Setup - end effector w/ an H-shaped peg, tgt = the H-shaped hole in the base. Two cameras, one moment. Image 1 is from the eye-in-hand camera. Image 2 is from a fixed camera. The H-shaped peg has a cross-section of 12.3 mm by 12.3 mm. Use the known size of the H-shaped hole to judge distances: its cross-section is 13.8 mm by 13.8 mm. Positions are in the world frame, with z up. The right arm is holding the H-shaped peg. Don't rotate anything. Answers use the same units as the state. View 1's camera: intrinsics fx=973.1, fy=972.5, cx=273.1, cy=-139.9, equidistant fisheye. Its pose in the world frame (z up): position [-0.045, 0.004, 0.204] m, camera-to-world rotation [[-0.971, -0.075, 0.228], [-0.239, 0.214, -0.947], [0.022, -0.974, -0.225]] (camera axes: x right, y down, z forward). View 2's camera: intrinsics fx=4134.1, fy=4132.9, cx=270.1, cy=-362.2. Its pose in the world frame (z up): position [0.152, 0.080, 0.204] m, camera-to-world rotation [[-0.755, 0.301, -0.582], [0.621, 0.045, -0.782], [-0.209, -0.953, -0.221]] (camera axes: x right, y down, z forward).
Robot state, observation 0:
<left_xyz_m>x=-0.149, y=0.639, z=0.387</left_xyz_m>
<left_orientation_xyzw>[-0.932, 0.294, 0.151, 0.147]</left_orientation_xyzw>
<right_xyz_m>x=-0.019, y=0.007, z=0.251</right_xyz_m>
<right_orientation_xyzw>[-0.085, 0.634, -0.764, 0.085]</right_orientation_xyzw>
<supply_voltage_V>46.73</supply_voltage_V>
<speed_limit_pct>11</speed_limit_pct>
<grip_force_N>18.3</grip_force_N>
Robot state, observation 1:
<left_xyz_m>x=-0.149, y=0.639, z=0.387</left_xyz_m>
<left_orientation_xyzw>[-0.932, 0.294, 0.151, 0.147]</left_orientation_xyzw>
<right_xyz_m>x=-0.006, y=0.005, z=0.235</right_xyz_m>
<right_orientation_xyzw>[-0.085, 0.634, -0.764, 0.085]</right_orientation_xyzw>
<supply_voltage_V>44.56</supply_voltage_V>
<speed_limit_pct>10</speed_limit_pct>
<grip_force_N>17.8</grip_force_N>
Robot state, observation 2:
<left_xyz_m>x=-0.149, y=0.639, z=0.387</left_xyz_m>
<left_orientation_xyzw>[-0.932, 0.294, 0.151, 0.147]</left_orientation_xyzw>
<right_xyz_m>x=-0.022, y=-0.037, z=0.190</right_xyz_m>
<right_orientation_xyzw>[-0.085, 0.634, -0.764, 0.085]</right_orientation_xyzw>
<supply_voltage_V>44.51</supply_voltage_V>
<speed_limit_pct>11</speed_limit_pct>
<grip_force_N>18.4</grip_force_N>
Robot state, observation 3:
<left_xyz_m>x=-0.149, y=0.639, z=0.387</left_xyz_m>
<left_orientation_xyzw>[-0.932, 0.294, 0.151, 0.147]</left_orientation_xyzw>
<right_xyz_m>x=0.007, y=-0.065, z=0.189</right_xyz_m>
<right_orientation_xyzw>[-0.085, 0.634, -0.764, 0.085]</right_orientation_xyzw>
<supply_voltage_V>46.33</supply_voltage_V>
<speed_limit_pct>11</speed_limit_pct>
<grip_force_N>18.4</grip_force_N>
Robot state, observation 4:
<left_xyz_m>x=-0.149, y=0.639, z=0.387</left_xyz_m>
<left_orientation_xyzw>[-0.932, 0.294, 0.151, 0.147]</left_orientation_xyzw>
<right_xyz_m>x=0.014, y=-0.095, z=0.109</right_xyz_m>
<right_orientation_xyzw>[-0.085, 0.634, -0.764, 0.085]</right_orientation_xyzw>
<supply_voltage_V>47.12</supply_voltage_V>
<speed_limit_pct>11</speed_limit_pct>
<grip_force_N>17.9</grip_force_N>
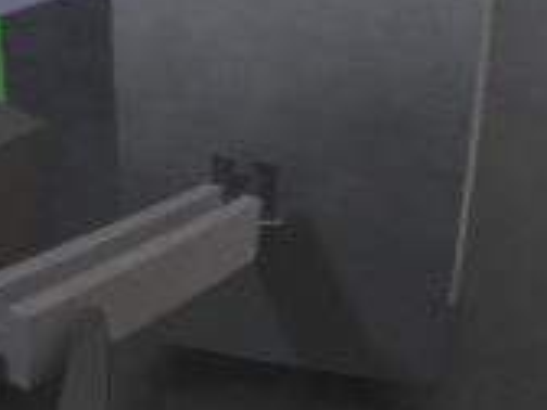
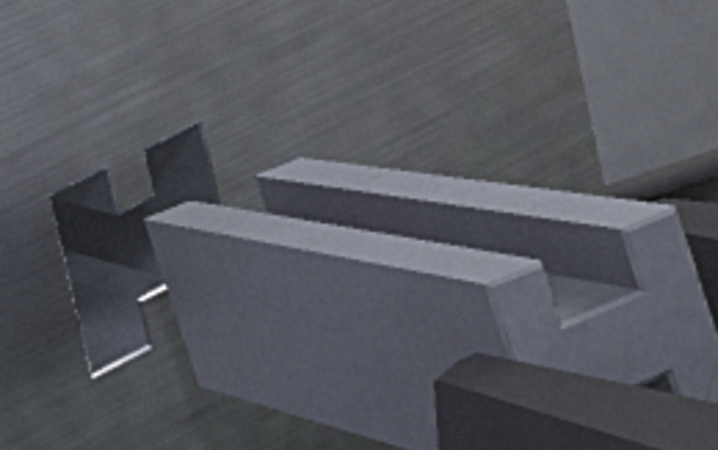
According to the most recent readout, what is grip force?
17.9 N
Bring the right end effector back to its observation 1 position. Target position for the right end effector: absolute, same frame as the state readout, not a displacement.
x=-0.006, y=0.005, z=0.235
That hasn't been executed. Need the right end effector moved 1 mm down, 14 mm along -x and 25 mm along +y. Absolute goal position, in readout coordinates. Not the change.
x=0.000, y=-0.070, z=0.108
